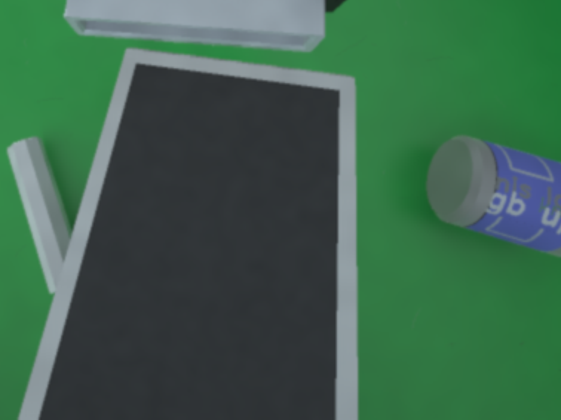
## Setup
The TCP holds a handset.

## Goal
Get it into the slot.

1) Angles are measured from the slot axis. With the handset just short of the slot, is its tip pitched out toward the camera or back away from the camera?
Back away from the camera
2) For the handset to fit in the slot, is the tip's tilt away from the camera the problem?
Yes
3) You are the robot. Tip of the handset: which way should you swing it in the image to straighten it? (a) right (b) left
b
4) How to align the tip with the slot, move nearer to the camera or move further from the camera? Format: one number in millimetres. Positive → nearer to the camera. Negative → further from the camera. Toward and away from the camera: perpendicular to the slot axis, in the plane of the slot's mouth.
1.9
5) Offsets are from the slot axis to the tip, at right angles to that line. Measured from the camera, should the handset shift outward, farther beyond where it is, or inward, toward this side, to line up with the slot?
Inward
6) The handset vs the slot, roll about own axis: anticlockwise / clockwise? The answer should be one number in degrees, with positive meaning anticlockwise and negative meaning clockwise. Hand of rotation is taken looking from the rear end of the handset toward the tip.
5
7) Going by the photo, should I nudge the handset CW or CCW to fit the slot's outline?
Nudge it 5° CW.
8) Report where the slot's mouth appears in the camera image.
[192, 35]
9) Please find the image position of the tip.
[235, 65]
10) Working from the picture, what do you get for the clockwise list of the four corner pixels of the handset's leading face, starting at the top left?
[131, 47], [349, 75], [343, 84], [134, 57]
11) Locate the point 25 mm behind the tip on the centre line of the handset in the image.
[222, 155]
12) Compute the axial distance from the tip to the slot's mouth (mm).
7.3
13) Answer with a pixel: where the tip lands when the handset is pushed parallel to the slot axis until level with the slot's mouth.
[237, 40]
